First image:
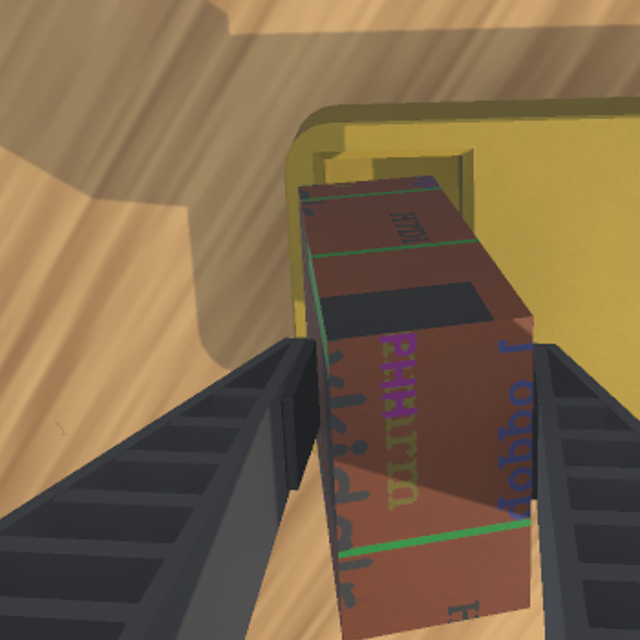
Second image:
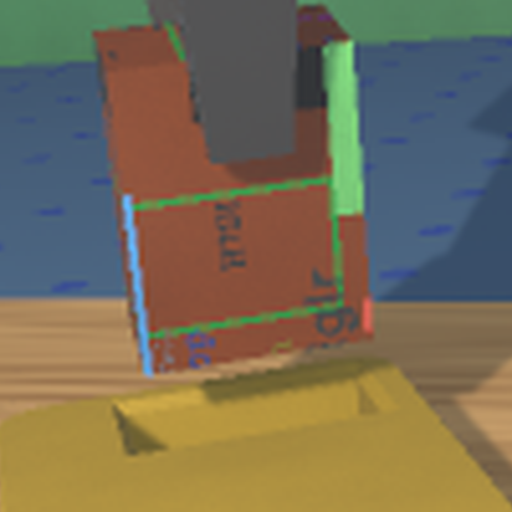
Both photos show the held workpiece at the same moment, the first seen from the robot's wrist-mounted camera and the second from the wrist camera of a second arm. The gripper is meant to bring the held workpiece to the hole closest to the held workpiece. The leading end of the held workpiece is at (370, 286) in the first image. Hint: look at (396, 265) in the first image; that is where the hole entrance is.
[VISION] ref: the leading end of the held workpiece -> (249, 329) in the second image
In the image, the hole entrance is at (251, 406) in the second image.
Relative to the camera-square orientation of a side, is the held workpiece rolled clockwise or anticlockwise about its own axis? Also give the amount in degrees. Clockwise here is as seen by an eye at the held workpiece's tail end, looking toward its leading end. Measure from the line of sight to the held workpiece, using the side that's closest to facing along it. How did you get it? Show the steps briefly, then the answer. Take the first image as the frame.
Across its leading end, its midline runs from (304, 293) to (434, 279)
Square to the camera, that would run from (307, 308) to (431, 264)
So it's rolled about 15° clockwise
Answer: clockwise, 15°
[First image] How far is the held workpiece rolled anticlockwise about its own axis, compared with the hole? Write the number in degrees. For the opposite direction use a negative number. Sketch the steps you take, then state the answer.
Across its leading end, its midline runs from (304, 293) to (434, 279)
Matched to the hole, that would run from (304, 293) to (434, 279)
So it's rolled about 0°
Answer: 0
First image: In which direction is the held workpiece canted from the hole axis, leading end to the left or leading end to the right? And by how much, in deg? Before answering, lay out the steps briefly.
Leading end at (370, 286)
50 mm back along its center line: (430, 468)
If it were straight, that would be at (355, 475)
The difference has a component of 74.7 px to the right
At about 8.59 px/mm, that's 74.7 / 8.59 = 8.7 mm
Its tail end leans asin(8.7 / 50) = 10° that way, so its leading end points to the left
Answer: left, 10°
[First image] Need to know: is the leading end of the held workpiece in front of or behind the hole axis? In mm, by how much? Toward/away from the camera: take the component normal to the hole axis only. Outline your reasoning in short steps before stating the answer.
The first image: leading end at (370, 286), hole at (396, 265)
The second image: leading end at (249, 329), hole at (251, 406)
Let g be the gap along the axis, d the offset away from the first image's camera, and s the offset to the right in the first image
s ≈ -4.7 mm
In the first image it looks 3.6 mm out along the axis: 0.41 g + 0.91 d + 0.03 s = 3.6
In the second image it looks 13.3 mm out along the axis: 0.95 g - 0.01 d - 0.31 s = 13.3
Solving: g = 12.5 mm, d = -1.5 mm
Answer: in front, 1.5 mm
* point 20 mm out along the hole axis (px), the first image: (396, 315)
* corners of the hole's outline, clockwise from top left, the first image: (323, 162), (463, 158), (465, 362), (333, 366)
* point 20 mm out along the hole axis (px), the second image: (237, 294)
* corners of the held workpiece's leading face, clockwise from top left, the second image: (129, 319), (344, 286), (373, 339), (145, 376)
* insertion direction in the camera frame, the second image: [0.09, 0.97, 0.24]
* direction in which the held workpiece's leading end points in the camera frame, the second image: [0.04, 0.91, 0.41]
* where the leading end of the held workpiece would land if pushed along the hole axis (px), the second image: (257, 397)
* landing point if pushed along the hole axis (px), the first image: (372, 257)
